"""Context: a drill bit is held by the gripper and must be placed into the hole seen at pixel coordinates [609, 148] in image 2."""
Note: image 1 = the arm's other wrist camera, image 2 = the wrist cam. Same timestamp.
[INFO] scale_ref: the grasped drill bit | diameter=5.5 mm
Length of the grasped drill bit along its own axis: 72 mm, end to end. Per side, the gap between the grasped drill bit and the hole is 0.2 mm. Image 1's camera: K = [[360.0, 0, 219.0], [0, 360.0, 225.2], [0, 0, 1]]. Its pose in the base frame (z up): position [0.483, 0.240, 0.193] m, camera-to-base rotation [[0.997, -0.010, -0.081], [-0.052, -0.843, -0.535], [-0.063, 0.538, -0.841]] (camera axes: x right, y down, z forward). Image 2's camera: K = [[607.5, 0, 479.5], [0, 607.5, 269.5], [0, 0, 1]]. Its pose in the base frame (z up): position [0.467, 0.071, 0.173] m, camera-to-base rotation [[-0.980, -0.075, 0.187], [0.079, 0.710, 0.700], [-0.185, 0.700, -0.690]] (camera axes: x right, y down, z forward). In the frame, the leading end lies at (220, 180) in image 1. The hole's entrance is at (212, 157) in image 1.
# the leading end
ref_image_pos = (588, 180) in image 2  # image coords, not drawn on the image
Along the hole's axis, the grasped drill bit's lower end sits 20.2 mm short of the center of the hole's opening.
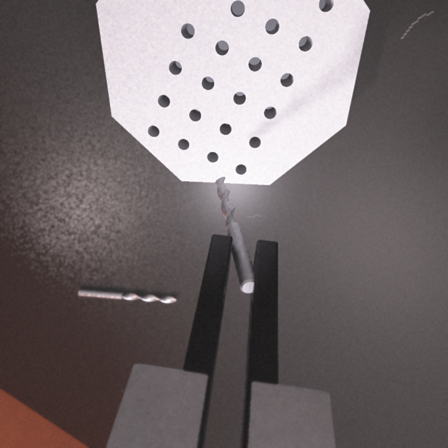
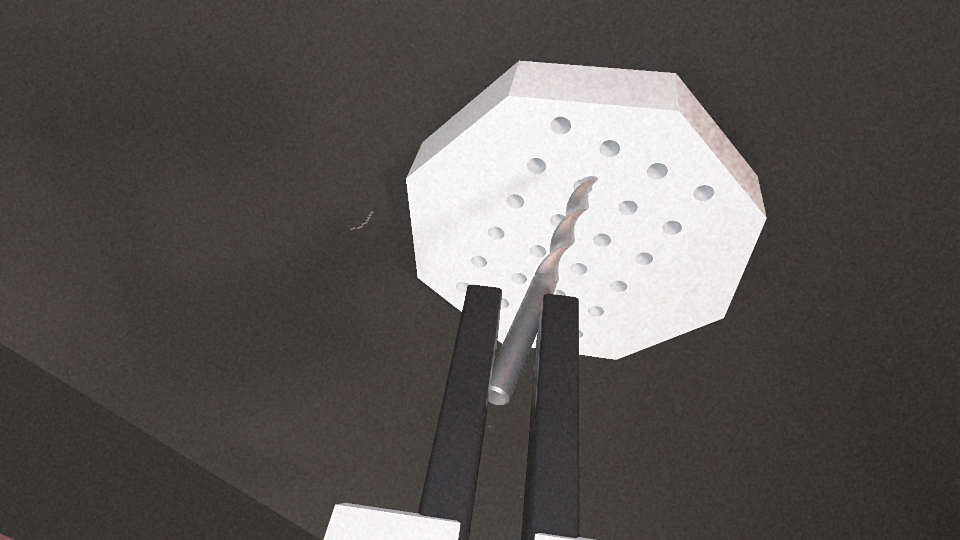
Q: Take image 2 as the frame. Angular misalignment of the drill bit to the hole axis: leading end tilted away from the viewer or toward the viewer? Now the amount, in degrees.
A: 1 deg away
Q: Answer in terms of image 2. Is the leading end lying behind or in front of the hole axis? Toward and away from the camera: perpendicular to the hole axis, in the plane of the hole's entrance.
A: In front
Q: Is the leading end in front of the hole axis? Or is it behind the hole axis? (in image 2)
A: In front
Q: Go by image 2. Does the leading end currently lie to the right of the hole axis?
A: No
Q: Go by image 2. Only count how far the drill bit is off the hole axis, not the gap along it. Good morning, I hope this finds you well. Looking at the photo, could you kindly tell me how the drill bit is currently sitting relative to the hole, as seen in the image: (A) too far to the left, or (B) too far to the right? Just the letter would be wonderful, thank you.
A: A
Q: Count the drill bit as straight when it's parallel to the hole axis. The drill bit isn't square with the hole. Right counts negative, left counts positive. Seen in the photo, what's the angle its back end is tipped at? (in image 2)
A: 10°
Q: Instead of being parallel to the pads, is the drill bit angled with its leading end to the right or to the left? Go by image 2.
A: Right
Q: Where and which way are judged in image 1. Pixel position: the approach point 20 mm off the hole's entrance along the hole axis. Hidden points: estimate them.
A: (209, 173)
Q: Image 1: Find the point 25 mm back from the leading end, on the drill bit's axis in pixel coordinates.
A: (227, 207)
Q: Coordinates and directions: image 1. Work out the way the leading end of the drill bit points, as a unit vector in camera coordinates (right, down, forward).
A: [-0.12, -0.55, 0.83]
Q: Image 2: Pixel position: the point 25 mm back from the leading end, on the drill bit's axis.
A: (563, 239)
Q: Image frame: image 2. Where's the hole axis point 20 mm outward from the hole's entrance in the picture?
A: (606, 191)
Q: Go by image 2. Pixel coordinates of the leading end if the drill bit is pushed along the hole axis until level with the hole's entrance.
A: (593, 138)
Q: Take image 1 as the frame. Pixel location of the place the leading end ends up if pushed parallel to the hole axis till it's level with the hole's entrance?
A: (222, 163)
